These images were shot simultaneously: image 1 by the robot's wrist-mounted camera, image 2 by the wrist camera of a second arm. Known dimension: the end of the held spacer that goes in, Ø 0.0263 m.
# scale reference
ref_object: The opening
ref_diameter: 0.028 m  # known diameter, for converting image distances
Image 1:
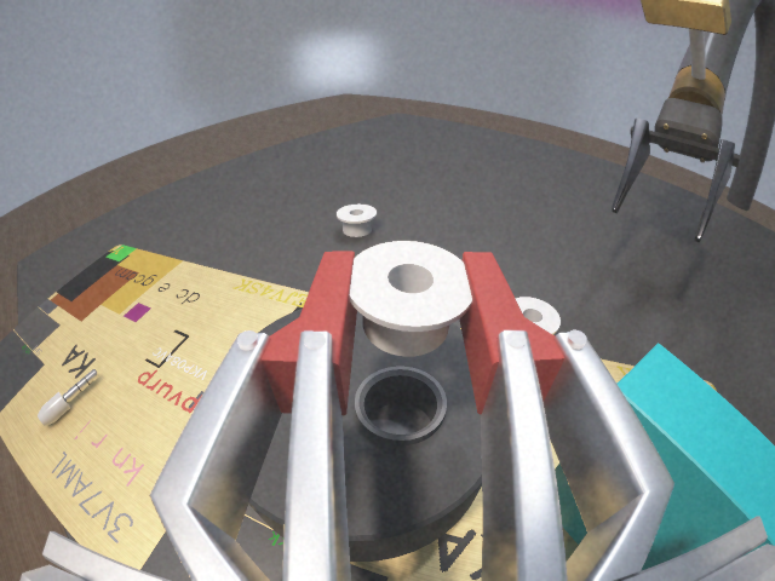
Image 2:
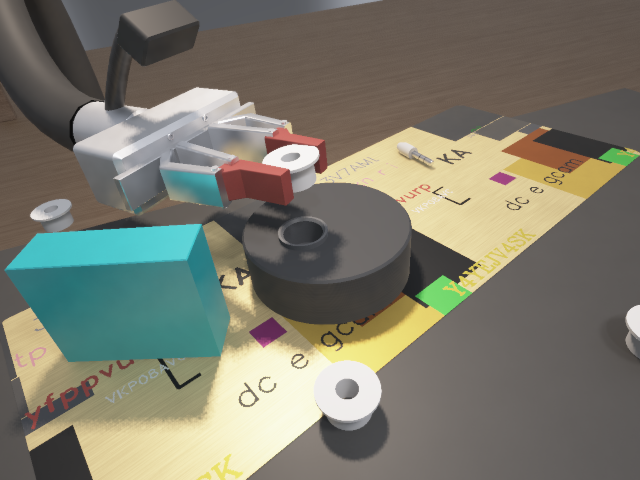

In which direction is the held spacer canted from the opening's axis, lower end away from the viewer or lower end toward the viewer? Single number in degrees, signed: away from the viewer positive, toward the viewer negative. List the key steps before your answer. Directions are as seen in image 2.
If it were straight, the held spacer would be seen about 61° from end-on
It's seen about 61° from end-on
Its back end leans 61 - 61 = 0°
=> 0
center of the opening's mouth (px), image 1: (400, 400)
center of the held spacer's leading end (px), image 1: (405, 322)
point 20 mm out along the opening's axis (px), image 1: (402, 366)
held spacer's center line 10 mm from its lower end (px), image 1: (408, 298)
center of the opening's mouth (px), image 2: (302, 230)
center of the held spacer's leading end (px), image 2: (296, 181)
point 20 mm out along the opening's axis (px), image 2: (299, 206)
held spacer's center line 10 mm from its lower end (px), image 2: (293, 168)
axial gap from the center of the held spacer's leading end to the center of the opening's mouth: 39.6 mm
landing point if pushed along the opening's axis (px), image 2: (303, 231)
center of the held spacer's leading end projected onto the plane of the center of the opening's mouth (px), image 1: (402, 399)

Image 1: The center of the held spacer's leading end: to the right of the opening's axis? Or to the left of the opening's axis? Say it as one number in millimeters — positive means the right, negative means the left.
0.6
